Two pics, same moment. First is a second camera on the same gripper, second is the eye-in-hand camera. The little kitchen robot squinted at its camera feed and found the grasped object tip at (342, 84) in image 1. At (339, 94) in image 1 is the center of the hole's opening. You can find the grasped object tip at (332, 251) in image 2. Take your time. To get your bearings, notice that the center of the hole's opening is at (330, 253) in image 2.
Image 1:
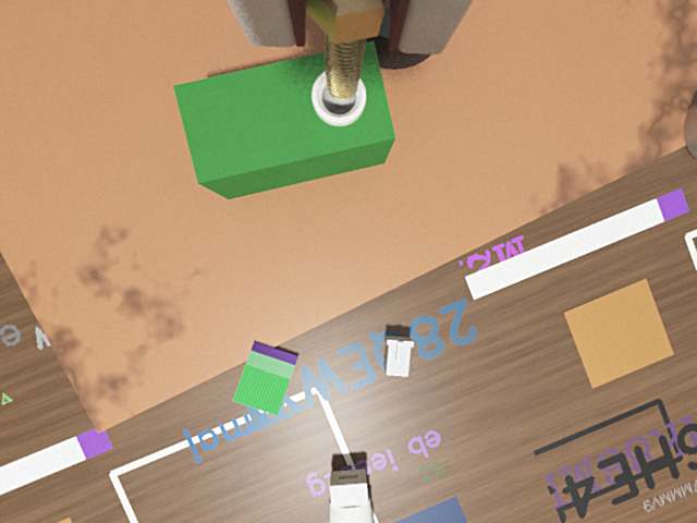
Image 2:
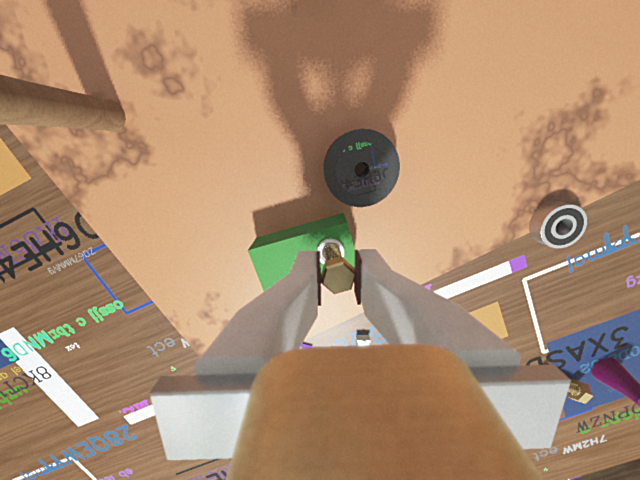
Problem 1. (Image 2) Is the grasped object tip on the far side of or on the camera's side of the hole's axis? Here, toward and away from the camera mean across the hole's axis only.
camera's side

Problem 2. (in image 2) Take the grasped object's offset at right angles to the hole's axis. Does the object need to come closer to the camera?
No.

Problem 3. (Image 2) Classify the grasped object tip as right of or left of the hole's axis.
right

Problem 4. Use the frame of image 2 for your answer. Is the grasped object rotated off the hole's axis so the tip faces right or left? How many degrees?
left, 2°
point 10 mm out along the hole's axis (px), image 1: (338, 76)
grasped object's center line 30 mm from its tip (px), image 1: (347, 9)
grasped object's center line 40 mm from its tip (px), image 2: (338, 278)
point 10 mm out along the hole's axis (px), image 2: (331, 258)
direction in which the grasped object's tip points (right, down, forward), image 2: [-0.05, -0.32, 0.95]
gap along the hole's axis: 2.1 mm
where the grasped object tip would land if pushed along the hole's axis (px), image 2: (332, 250)
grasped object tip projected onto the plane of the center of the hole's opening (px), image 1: (342, 88)

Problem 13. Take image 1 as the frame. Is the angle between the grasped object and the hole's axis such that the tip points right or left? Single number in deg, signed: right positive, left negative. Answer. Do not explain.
-2

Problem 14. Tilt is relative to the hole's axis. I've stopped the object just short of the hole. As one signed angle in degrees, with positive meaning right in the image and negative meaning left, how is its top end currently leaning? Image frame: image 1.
2°
